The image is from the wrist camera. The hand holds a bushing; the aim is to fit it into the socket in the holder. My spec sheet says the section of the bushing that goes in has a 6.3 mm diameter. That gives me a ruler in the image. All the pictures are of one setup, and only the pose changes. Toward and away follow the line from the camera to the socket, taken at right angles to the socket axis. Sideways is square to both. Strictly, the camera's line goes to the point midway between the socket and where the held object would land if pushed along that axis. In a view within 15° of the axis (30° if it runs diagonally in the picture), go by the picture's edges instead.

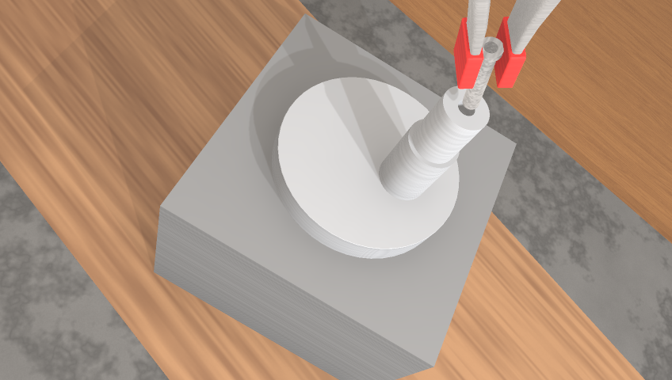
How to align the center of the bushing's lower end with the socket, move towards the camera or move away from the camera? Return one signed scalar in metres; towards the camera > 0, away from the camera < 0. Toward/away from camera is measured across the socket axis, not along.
-0.0013
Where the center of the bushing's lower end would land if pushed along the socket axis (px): (464, 109)
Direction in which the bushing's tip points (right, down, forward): [0.02, 0.39, 0.92]

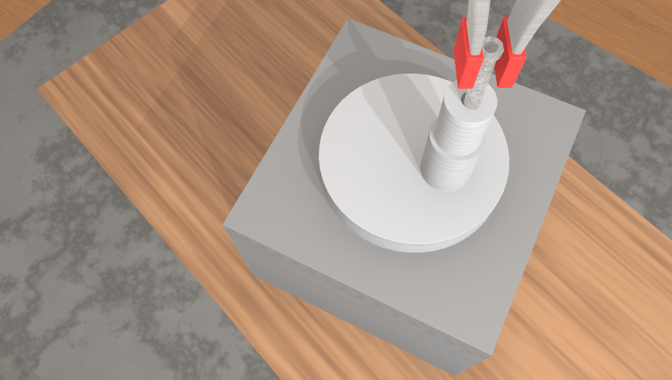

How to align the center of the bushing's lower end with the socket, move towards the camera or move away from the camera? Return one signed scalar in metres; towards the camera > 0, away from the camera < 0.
-0.0015
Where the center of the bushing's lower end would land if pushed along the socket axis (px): (471, 103)
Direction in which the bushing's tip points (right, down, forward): [0.04, 0.39, 0.92]

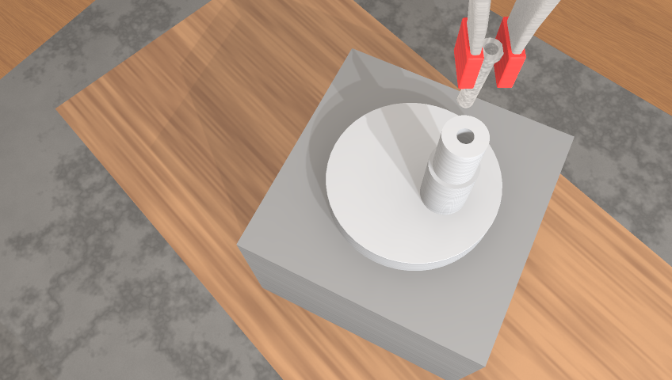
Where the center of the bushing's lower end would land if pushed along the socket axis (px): (453, 133)
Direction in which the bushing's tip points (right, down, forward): [-0.04, 0.35, 0.93]

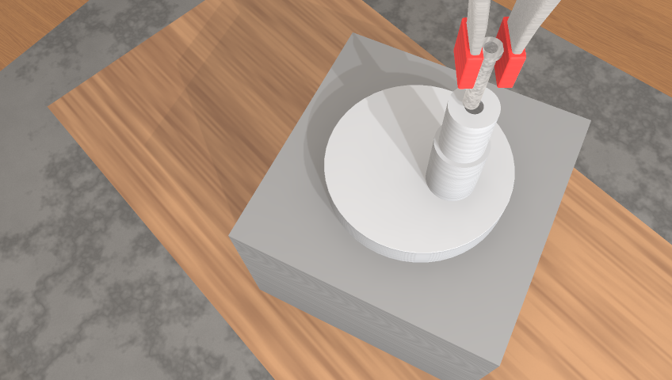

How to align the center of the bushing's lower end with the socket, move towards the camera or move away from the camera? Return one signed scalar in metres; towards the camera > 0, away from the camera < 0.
-0.0006
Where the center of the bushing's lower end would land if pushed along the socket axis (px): (469, 106)
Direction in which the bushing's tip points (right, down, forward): [0.02, 0.39, 0.92]

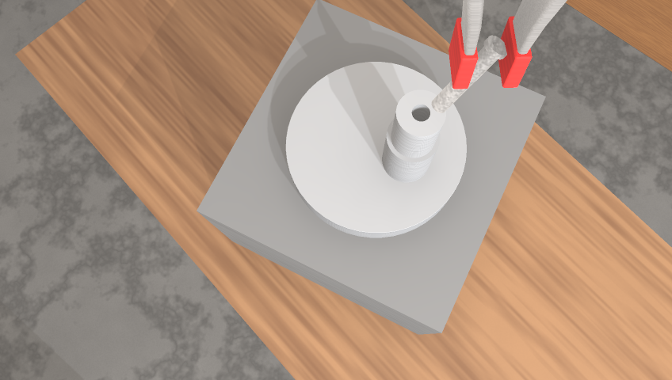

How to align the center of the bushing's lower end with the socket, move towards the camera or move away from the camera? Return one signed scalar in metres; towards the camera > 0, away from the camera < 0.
-0.0023
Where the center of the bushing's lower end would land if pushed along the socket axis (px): (432, 122)
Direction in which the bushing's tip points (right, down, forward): [-0.45, 0.48, 0.75]

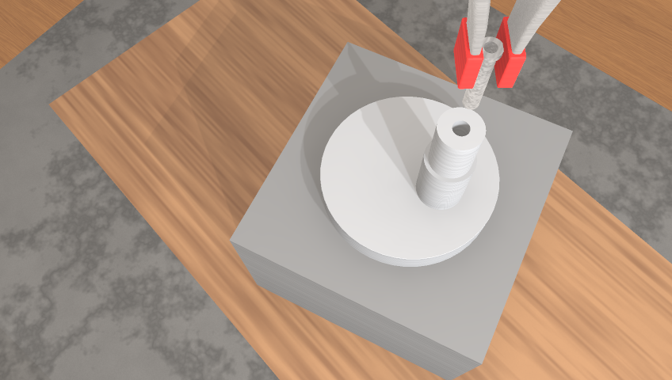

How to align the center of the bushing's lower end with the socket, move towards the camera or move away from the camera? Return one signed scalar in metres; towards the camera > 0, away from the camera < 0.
0.0000
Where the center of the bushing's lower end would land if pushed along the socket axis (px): (461, 128)
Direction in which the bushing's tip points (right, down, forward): [0.02, 0.39, 0.92]
